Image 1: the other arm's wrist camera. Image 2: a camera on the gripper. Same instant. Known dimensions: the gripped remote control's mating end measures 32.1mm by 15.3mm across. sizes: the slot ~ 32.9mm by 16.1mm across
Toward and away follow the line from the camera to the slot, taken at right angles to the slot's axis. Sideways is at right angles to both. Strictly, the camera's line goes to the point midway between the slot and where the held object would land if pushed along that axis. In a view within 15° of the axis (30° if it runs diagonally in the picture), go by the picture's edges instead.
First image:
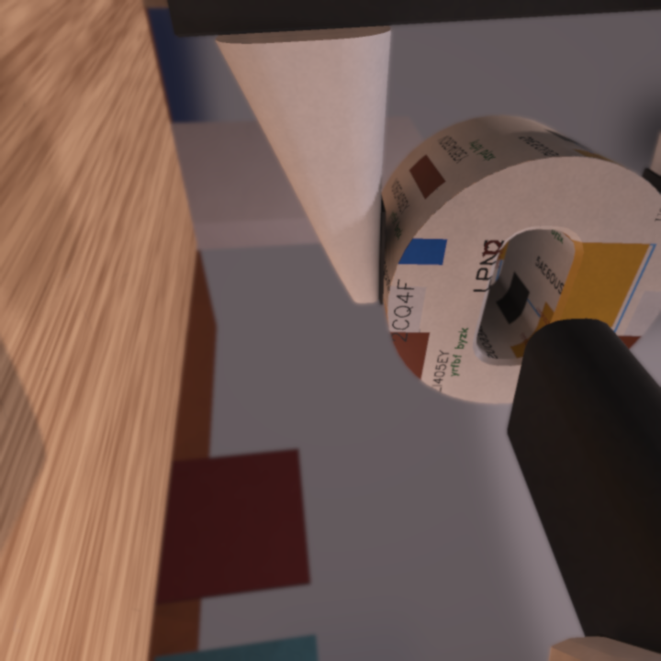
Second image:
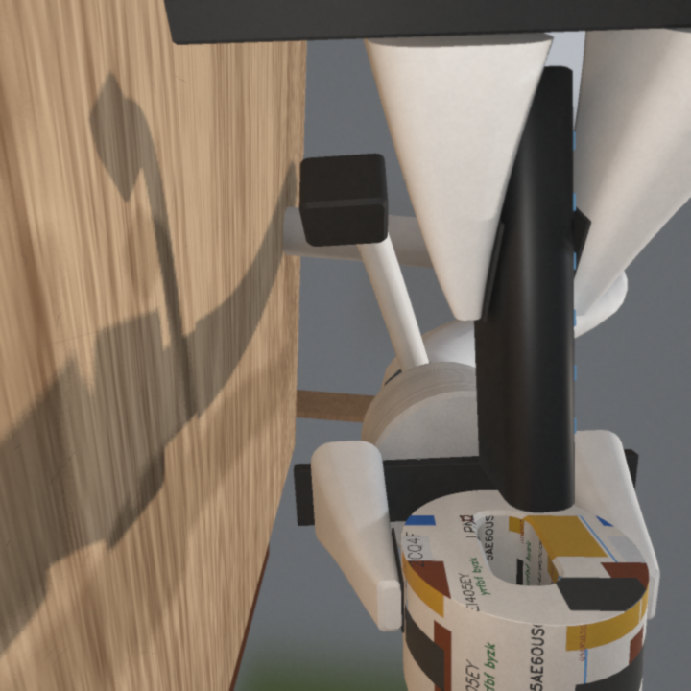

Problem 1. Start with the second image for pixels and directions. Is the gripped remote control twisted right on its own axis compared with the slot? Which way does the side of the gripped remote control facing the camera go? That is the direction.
yes
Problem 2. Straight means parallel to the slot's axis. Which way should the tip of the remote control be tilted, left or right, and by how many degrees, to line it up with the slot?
Left, 2 degrees
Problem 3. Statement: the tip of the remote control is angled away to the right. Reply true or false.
true
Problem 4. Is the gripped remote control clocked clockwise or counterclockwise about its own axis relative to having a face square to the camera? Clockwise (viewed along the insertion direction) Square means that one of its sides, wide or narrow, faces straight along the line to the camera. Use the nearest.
counterclockwise
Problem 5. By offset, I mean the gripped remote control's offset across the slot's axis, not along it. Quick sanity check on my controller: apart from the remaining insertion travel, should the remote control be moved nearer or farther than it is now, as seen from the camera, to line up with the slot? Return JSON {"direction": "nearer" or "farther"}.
{"direction": "farther"}
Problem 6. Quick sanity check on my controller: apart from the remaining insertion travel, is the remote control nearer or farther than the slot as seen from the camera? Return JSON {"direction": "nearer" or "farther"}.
{"direction": "nearer"}
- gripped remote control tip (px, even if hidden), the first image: (555, 388)
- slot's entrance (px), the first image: (524, 302)
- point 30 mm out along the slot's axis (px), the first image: (590, 397)
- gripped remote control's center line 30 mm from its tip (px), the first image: (638, 536)
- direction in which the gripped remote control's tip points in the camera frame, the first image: [0.02, -0.57, 0.82]
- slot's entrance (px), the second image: (513, 542)
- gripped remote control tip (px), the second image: (522, 480)
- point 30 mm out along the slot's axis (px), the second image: (515, 435)
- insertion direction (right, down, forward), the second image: [0.04, 0.99, 0.16]
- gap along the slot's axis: 21 mm
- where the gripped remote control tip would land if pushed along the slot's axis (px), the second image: (520, 557)
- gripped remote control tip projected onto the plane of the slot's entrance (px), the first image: (517, 327)
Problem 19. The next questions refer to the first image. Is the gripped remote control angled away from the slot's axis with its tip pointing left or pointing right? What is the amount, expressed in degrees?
right, 2°
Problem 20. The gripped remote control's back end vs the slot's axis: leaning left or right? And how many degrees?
left, 2°
